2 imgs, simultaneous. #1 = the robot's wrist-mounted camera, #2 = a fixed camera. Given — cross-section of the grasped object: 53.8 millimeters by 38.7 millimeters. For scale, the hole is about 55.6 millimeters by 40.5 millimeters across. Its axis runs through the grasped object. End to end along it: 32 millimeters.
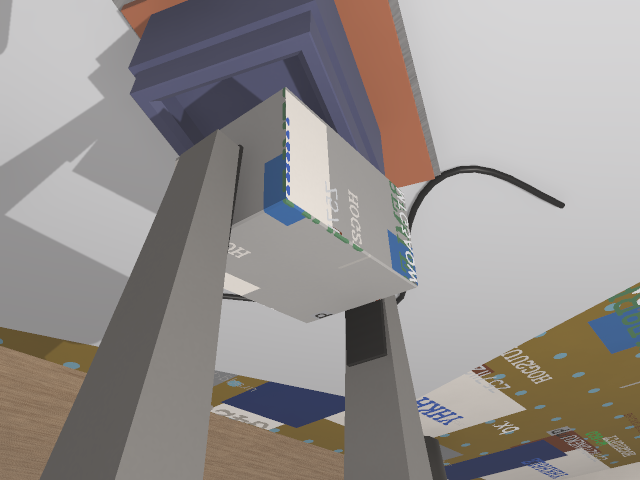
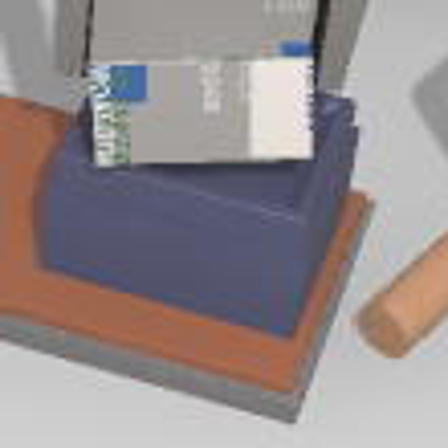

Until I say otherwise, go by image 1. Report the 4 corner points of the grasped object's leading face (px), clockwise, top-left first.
[178, 157], [285, 87], [401, 191], [304, 234]
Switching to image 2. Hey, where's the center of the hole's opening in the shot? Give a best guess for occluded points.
[209, 125]
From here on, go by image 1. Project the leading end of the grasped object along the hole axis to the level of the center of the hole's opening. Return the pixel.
[298, 150]
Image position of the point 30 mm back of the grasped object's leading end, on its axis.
[298, 269]
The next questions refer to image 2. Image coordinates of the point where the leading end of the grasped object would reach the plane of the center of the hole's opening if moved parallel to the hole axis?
[198, 146]
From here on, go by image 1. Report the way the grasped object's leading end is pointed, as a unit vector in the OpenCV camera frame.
[-0.04, -0.85, 0.53]
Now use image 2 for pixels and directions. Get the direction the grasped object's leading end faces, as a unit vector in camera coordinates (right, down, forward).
[0.03, 0.73, 0.68]
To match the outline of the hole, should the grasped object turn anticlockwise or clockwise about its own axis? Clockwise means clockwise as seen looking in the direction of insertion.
Clockwise
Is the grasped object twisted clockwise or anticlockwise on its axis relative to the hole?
Anticlockwise
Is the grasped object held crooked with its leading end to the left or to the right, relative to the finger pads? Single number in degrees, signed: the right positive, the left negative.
7
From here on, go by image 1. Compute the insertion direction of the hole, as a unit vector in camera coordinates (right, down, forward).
[0.00, -0.78, 0.63]
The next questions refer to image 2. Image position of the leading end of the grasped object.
[202, 115]
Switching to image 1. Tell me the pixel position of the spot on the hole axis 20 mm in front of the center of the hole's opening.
[265, 207]
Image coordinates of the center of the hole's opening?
[270, 157]
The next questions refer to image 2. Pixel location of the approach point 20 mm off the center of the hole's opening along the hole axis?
[217, 66]
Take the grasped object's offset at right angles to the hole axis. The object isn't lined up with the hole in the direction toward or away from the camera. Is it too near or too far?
Too near
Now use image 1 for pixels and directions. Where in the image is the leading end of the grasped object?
[296, 175]
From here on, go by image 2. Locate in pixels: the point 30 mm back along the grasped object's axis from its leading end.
[200, 19]
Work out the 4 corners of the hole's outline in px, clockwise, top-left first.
[132, 53], [331, 107], [291, 202], [83, 145]
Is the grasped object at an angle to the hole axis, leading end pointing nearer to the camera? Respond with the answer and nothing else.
Yes
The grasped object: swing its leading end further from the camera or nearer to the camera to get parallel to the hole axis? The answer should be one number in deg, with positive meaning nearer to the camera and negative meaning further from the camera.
-2
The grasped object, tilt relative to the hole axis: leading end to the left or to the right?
Right
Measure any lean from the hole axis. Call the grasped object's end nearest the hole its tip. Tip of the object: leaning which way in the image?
Right
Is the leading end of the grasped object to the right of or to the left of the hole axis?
Left
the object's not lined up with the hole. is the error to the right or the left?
to the left
